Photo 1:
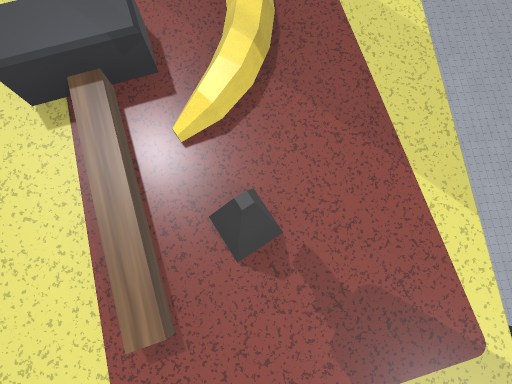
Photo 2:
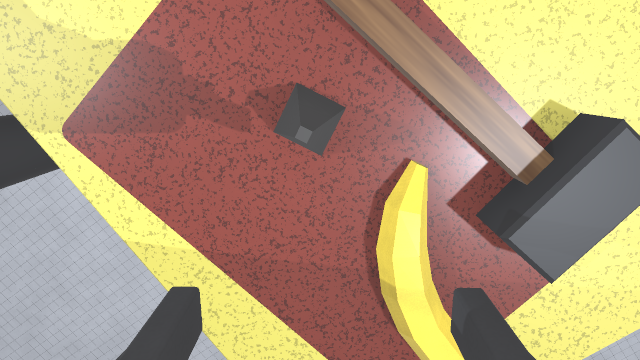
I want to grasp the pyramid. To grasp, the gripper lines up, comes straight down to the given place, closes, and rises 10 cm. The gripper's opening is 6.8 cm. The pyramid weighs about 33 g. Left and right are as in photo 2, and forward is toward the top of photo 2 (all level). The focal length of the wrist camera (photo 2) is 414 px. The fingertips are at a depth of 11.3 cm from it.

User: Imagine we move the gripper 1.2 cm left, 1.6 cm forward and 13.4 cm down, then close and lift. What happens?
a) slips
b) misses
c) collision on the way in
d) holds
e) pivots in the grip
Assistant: a
